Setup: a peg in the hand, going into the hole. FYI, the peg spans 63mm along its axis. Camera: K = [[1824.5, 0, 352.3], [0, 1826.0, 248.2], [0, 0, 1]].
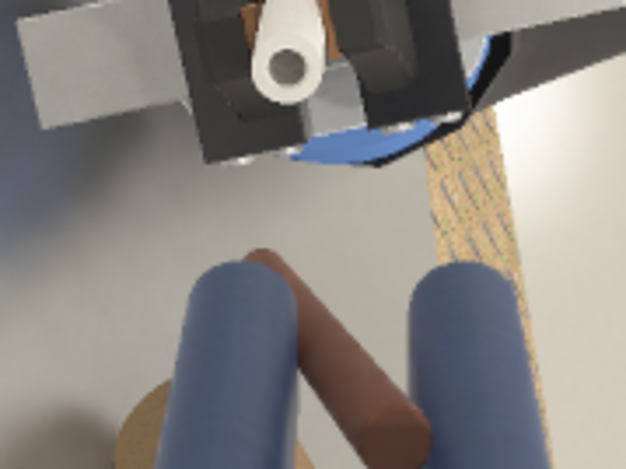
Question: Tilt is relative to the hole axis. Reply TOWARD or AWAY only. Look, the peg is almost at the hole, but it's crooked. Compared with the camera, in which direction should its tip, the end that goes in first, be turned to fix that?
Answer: TOWARD
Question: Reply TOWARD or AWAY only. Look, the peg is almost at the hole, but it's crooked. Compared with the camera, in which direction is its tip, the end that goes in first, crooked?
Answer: AWAY
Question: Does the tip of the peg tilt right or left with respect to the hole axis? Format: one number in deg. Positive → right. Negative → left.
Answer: -8
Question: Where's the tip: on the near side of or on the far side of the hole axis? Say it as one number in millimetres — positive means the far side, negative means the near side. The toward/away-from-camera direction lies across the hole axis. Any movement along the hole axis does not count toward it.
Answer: 2.0
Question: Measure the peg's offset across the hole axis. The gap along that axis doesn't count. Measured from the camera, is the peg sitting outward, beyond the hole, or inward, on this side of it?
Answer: Outward
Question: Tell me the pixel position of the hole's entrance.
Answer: [286, 68]
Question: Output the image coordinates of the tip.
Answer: [261, 272]
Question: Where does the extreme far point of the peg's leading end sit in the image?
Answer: [259, 296]
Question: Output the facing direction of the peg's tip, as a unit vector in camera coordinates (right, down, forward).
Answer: [-0.17, -0.15, 0.97]
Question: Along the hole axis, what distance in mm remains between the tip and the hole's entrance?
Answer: Unclear when looking along the axis: about 49 to 73 mm. A look from the side would settle it.
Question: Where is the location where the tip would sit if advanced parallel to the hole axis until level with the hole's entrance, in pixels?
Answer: [286, 83]
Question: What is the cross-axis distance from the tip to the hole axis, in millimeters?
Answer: 2.0 mm
